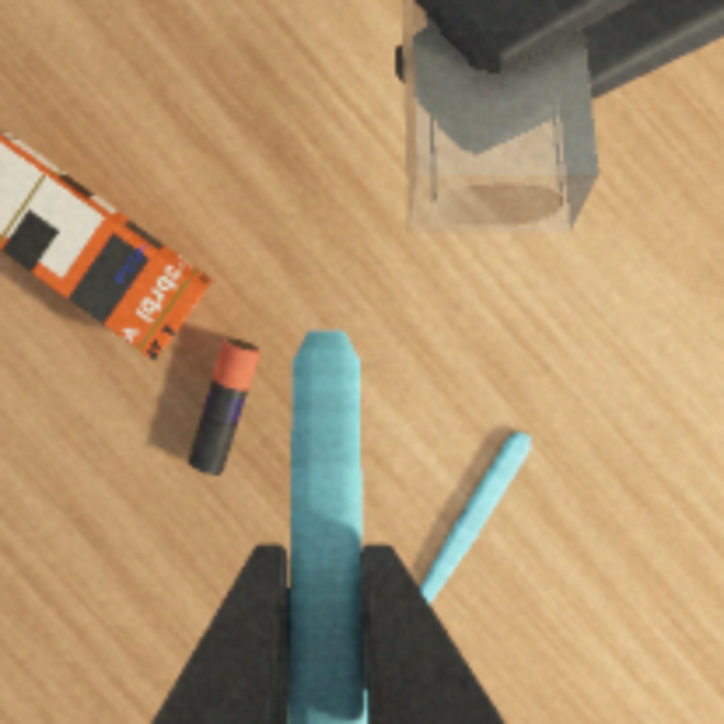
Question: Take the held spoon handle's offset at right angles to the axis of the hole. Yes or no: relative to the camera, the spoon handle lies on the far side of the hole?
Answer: Yes
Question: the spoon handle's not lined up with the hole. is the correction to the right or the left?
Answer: to the right
